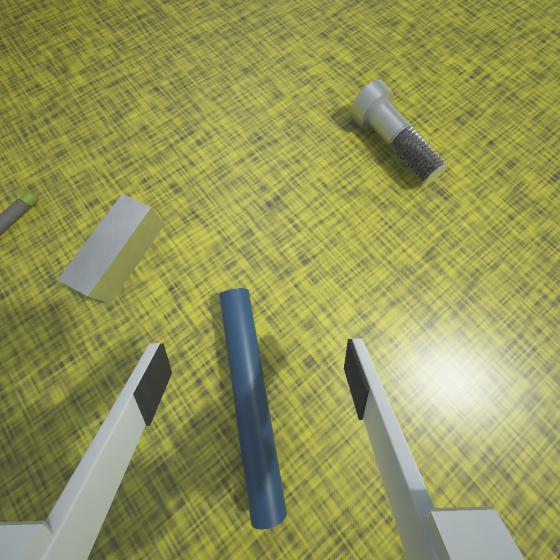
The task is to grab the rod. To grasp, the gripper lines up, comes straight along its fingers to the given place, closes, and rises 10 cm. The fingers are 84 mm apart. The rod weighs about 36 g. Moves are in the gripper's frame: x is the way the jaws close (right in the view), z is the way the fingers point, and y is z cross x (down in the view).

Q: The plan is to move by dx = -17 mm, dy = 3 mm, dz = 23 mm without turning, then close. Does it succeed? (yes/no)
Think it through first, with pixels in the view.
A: Open fingertips: (154, 332) and (305, 328)
Their height above the table: 34 mm
Way in: clear.
Between the pads: nothing. They close 10 mm short of it.
Answer: no
